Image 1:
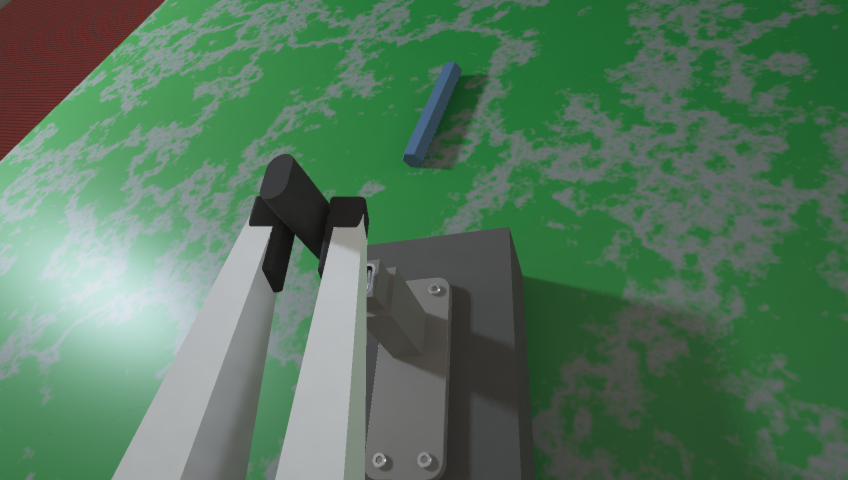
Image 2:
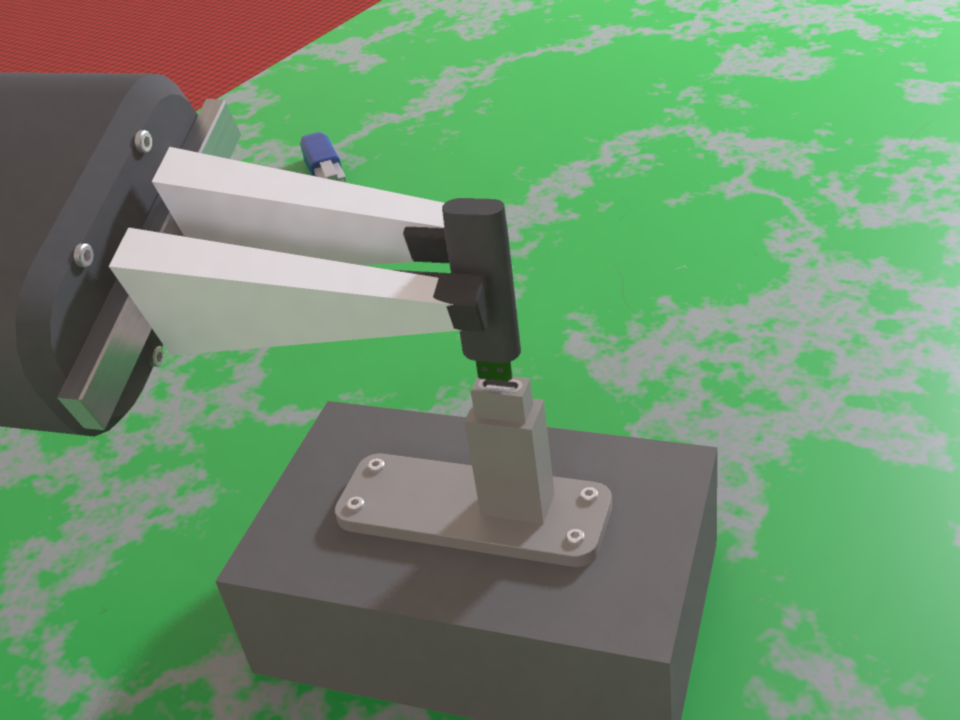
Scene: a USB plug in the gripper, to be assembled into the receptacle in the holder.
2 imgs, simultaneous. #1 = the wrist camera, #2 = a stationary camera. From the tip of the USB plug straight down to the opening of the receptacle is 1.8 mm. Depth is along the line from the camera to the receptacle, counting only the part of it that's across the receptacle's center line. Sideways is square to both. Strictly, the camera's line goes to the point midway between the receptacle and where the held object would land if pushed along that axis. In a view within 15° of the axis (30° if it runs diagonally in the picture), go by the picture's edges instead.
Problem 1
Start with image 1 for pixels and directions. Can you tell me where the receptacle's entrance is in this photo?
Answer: [366, 278]
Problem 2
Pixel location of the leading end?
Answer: [363, 278]
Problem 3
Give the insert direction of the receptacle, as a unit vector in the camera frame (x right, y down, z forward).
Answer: [0.28, 0.57, 0.77]
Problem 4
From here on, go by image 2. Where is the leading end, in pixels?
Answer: [495, 377]
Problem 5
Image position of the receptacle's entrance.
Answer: [500, 384]
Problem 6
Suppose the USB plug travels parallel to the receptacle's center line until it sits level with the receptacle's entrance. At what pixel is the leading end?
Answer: [496, 383]
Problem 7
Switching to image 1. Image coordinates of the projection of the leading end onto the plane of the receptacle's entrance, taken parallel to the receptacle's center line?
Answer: [365, 281]
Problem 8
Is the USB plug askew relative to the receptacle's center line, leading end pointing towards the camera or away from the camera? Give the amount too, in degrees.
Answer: Towards, 1°
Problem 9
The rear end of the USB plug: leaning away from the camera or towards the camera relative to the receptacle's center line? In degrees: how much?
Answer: Away, 1°
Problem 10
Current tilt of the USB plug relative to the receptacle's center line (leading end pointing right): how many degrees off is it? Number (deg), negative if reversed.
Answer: 2
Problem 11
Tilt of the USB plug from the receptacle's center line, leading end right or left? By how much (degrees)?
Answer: Right, 2°
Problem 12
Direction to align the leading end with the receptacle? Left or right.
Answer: Right
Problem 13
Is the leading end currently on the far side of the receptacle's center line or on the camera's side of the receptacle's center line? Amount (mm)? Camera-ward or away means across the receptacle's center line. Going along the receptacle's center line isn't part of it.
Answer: Camera's side, 1 mm
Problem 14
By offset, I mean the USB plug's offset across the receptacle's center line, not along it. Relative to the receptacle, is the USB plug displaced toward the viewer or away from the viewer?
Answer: Toward the viewer
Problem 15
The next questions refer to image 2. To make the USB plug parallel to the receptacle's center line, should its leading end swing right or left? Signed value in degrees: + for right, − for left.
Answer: 1
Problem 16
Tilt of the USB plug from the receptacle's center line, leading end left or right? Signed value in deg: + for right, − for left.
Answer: -1
